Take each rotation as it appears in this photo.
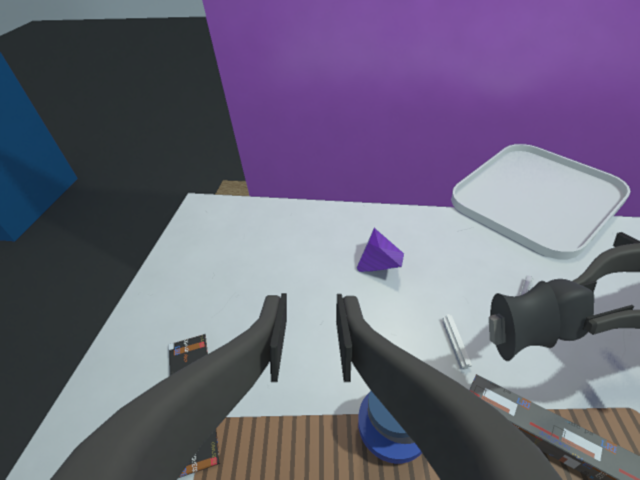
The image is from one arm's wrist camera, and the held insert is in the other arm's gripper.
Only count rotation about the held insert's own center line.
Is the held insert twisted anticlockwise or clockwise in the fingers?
anticlockwise
